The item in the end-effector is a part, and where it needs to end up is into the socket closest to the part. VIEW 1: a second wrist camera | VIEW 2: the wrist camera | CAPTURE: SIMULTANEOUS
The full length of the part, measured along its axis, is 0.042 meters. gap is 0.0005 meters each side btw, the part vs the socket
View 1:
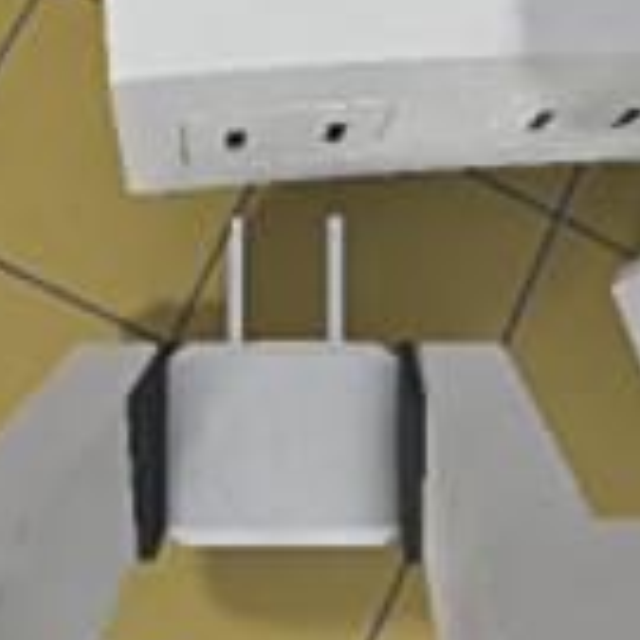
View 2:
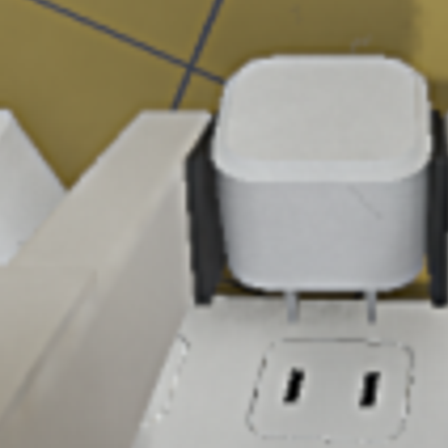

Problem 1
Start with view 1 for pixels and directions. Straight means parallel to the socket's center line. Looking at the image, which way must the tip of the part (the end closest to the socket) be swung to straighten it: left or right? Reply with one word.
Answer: left
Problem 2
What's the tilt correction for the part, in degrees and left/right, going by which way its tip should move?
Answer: 7° left
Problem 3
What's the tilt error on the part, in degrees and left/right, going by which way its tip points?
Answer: 7° right
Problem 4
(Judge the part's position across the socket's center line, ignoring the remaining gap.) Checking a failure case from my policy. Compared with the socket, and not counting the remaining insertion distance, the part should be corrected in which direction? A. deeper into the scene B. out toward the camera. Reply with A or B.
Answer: B
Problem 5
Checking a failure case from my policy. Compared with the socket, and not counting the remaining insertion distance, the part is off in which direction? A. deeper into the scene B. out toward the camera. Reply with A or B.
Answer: A
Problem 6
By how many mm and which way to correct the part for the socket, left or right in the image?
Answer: 1 mm right
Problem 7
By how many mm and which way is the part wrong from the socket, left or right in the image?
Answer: 1 mm left
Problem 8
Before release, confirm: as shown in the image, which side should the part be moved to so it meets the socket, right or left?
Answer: Right
